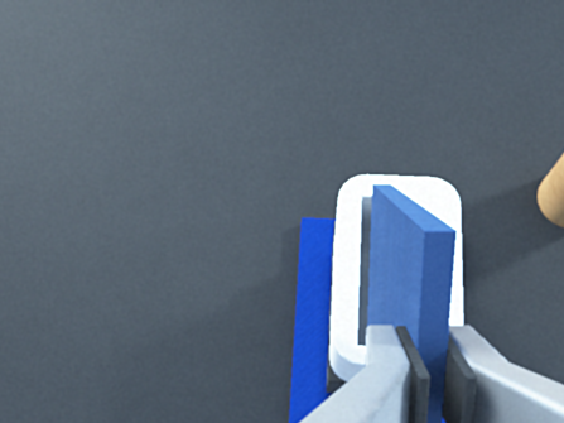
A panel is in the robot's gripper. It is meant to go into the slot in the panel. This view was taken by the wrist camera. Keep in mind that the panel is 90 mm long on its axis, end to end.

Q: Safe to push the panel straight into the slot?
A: Not yet. Tilt the panel's upper end 10 deg left and 32 deg away from the camera, pivoting on its lower end. Turn it 3 deg clockwise, as seen from its upper end. Move the panel 4 mm left and 8 mm away from the camera. Then push it straight in.
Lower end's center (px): (377, 271)
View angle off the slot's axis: 20 deg
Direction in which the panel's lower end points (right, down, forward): [0.00, -0.30, 0.95]
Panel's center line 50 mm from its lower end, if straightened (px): (397, 210)
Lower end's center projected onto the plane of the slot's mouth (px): (372, 288)
